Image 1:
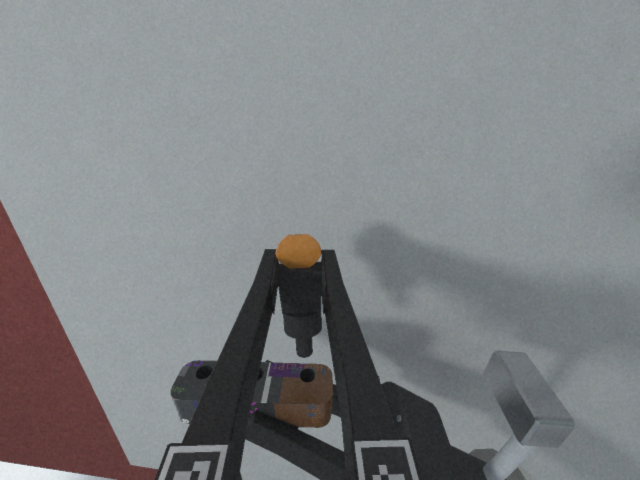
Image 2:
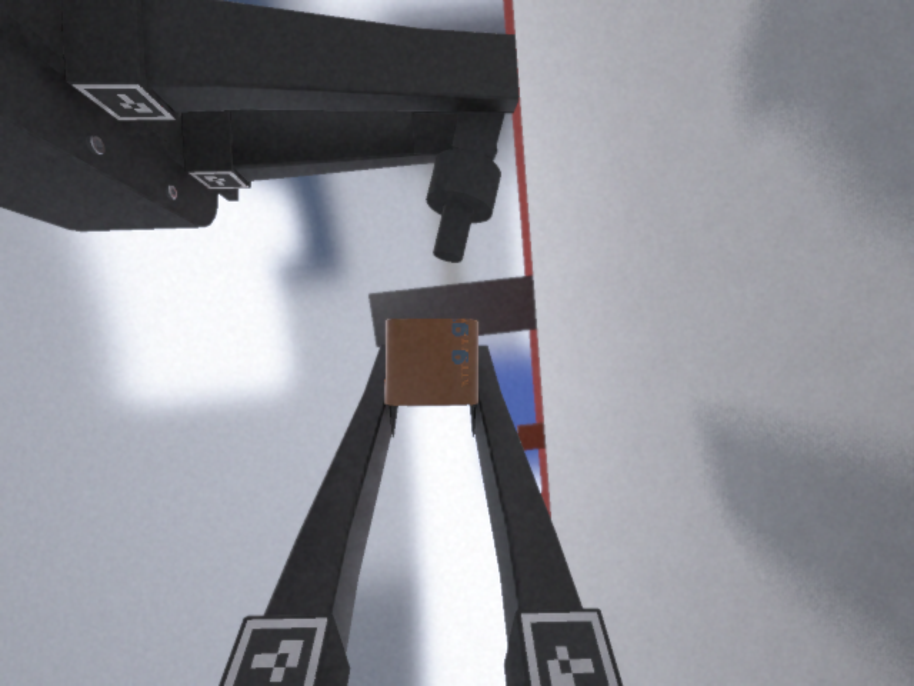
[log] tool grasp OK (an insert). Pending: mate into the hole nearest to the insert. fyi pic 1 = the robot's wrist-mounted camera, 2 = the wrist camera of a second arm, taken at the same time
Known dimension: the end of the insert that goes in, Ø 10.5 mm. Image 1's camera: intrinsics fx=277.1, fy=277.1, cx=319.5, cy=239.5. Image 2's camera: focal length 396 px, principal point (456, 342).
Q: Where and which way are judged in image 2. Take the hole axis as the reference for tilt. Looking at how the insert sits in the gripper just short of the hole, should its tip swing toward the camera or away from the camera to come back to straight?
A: Its tip should swing 4° away from the camera.
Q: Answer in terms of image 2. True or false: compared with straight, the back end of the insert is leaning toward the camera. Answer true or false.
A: false
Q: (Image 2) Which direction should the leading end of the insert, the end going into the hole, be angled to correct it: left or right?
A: right
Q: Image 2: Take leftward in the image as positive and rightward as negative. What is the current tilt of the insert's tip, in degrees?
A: 13°
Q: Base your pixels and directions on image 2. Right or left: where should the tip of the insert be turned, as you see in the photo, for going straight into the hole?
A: right
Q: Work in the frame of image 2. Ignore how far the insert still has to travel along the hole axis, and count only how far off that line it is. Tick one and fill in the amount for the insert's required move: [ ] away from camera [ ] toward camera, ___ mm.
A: Toward camera, 1.8 mm
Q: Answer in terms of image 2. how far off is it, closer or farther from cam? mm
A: farther, 1.8 mm
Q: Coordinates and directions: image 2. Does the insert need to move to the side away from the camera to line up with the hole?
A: No
